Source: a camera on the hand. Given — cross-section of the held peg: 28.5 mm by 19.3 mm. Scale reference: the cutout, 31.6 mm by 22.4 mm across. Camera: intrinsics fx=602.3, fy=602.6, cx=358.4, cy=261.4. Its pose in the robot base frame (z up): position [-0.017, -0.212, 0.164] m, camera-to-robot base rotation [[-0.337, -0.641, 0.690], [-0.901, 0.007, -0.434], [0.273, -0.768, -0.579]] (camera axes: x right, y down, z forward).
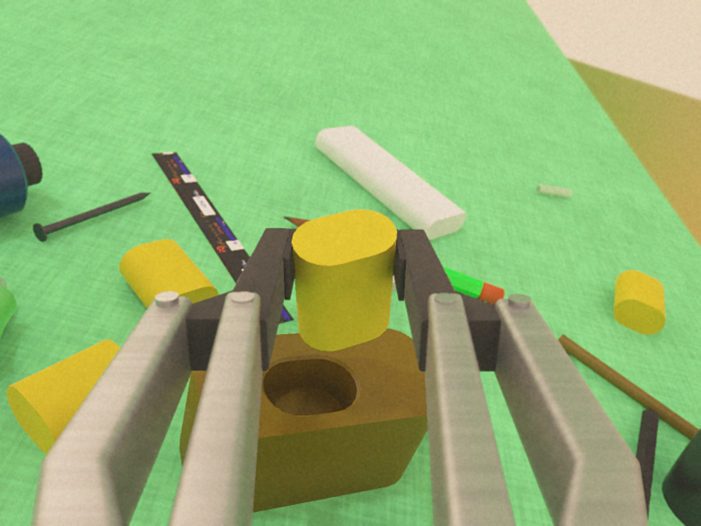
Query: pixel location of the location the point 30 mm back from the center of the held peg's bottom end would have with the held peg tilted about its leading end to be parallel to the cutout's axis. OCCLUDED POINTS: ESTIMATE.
(372, 244)

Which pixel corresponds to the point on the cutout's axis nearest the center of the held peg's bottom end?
(331, 327)

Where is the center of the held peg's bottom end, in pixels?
(344, 321)

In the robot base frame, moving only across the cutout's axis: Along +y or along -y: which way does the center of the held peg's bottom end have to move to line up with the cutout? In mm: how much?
+y, 4.8 mm

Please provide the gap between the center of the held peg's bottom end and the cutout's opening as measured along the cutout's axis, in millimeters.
26.2 mm

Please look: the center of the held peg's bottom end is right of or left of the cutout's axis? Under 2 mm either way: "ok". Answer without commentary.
right

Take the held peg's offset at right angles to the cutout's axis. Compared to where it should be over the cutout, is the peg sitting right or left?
right

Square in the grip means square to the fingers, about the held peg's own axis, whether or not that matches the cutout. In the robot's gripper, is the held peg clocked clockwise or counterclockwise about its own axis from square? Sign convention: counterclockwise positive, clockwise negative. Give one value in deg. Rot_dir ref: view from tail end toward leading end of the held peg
22

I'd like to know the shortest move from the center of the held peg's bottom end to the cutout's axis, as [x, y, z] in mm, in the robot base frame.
[-1.9, 4.8, 0.0]

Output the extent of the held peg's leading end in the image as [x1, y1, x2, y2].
[298, 294, 389, 351]

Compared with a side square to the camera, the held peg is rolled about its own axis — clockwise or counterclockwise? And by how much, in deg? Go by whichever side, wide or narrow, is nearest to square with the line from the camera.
counterclockwise, 22°

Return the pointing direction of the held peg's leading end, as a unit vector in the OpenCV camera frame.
[-0.02, 0.72, 0.69]

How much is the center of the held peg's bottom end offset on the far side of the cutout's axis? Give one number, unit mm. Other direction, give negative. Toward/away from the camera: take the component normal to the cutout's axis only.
4.2

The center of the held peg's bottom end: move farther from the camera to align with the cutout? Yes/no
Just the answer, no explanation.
no

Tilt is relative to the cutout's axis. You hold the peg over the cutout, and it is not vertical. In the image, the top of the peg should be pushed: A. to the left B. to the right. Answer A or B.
B

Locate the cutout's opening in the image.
(311, 383)

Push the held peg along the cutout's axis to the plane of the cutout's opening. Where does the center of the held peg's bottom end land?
(323, 377)

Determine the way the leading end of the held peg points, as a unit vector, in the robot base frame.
[0.02, -0.28, -0.96]

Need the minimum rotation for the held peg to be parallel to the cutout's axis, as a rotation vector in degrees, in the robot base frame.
[16, 1, 0]

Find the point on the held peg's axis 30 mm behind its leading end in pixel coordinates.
(344, 248)

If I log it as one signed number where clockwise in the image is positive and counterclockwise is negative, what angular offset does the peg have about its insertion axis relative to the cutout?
-3°

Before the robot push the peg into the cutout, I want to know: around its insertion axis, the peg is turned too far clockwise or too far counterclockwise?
Too far counterclockwise

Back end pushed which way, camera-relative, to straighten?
Away from the camera.

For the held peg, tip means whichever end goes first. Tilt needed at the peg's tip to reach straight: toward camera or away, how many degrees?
Toward, 10°
